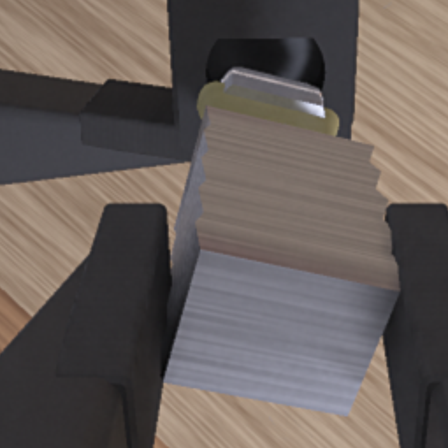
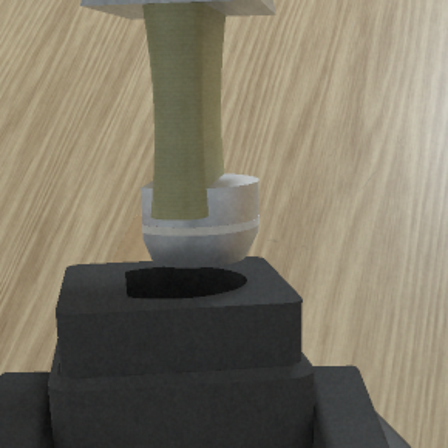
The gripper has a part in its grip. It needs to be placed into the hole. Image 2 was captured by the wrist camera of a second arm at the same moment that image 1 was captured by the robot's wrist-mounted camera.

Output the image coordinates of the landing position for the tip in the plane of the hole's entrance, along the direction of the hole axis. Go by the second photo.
x=193, y=279

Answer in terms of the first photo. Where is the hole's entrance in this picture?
x=265, y=73

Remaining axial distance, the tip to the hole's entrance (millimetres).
3 mm

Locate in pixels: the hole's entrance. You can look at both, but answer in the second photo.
x=172, y=281

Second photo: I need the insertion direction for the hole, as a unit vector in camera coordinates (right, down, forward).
[0.03, 0.95, 0.32]

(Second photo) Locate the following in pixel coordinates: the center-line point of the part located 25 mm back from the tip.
x=188, y=38

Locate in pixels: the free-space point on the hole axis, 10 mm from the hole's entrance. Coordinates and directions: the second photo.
x=169, y=199

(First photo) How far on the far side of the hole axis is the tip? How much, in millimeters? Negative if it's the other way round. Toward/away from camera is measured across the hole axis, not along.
3

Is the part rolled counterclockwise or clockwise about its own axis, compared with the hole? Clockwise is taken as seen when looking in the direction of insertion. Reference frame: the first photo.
Clockwise

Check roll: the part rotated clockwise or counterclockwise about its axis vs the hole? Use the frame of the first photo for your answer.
Clockwise

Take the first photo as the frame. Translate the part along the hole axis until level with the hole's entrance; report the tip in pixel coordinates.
x=267, y=89

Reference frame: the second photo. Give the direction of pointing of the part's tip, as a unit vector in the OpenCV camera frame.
[0.02, 0.94, 0.34]

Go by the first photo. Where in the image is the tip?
x=267, y=97

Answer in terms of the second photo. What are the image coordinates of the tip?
x=193, y=256

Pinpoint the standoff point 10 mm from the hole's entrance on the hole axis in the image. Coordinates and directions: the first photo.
x=268, y=100
